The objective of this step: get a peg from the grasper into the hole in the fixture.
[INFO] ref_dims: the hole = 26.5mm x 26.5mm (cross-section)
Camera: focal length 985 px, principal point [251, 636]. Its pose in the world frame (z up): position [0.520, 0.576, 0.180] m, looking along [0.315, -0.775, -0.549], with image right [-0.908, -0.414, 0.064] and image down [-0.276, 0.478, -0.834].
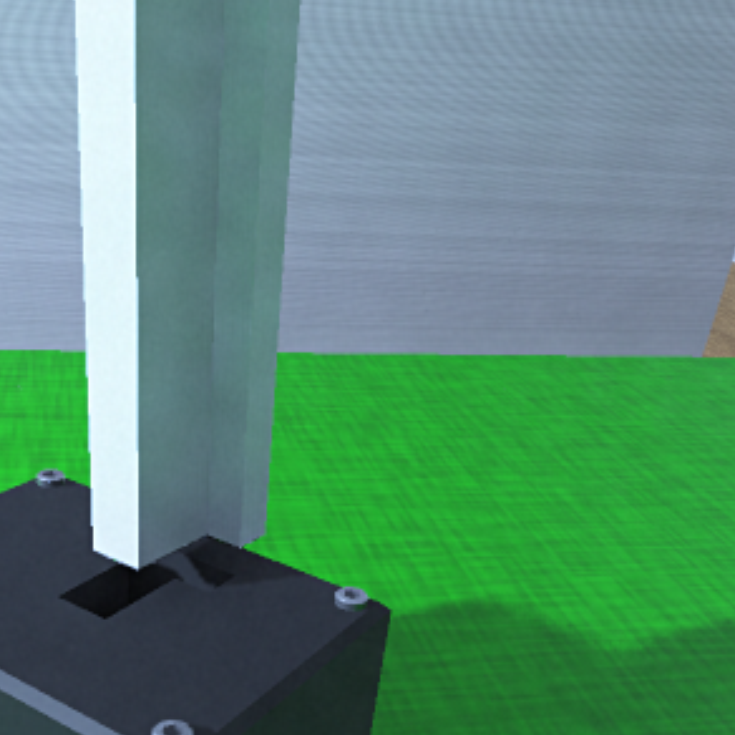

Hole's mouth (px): [132, 578]
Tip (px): [165, 541]
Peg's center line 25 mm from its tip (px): [166, 408]
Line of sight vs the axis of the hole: 59.8°
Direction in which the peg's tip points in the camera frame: [-0.05, 0.86, 0.52]
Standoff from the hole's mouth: 4.3 mm
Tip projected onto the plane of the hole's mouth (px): [165, 561]
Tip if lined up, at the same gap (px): [132, 557]
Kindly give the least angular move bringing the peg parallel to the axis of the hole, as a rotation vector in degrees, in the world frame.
[-2, -2, 0]
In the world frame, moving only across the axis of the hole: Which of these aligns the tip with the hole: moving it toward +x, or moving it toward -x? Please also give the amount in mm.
1.9 mm +x
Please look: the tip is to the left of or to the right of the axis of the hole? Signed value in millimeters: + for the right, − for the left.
5.8
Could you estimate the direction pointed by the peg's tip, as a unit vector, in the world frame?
[-0.03, 0.03, -1.00]
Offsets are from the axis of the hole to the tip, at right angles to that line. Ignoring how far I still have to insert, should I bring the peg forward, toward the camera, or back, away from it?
I should bring it forward.
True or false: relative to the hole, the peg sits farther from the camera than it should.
True
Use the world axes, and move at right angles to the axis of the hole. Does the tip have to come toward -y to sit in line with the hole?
No
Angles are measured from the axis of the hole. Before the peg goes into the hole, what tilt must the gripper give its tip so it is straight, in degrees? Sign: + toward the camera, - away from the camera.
-2.3°
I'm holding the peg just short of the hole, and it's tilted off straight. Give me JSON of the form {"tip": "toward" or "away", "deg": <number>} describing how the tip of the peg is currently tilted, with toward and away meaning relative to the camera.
{"tip": "toward", "deg": 2.3}
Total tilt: 2.3°
